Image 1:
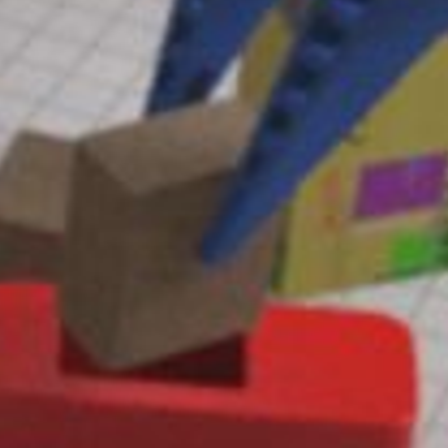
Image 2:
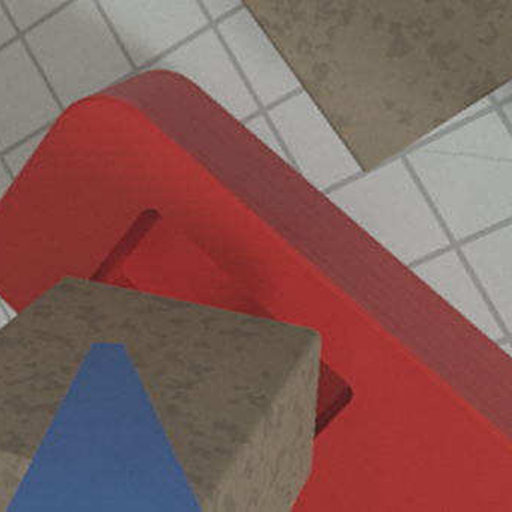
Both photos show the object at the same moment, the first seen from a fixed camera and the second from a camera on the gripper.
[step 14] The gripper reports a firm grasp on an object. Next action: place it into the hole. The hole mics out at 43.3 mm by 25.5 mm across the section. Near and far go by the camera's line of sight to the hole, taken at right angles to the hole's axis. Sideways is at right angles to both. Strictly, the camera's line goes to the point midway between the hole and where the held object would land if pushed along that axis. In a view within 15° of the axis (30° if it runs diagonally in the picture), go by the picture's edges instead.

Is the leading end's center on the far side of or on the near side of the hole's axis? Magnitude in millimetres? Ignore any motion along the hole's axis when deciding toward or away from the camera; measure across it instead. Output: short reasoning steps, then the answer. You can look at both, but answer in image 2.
Image 2: leading end at (182, 372), hole at (204, 348)
Image 1: leading end at (157, 319), hole at (153, 349)
Let g be the gap along the axis, d the offset away from image 2's camera, and s the offset to the right in image 2
s ≈ 0.1 mm
In image 2 it looks 5.0 mm out along the axis: 0.52 g + 0.86 d = 5.0
In image 1 it looks 6.9 mm out along the axis: 0.8 g - 0.6 d = 6.9
Solving: g = 8.9 mm, d = 0.4 mm
Answer: 0.4 mm to the far side
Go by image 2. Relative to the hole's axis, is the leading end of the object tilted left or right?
Left
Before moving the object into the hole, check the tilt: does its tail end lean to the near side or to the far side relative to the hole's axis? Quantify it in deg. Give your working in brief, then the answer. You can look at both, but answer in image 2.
If it were straight, the object would be seen about 33° from end-on
It's seen about 34° from end-on
Its tail end leans 34 - 33 = 1° to the far side, so its leading end points to the near side
Answer: 1 degree to the far side
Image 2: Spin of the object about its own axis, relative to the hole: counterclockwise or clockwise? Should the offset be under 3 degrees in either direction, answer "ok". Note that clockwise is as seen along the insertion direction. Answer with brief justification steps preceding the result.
Across its leading end, its midline runs from (63, 343) to (313, 404)
Matched to the hole, that would run from (83, 282) to (286, 466)
So it's rolled about 34° counterclockwise
Answer: Counterclockwise
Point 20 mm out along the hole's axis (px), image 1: (161, 279)
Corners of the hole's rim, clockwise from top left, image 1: (62, 309), (247, 324), (247, 391), (56, 375)
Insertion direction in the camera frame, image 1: [-0.01, 0.78, 0.62]
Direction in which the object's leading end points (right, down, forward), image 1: [-0.04, 0.76, 0.65]
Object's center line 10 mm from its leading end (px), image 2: (157, 402)
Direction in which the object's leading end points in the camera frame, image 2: [0.43, -0.24, 0.87]
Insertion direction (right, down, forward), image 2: [0.44, -0.19, 0.88]
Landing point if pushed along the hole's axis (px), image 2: (203, 350)
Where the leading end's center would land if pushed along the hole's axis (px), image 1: (153, 350)
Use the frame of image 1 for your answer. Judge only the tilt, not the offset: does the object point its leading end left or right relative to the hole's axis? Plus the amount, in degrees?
2 degrees left
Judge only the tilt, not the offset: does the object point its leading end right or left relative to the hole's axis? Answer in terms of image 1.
Left
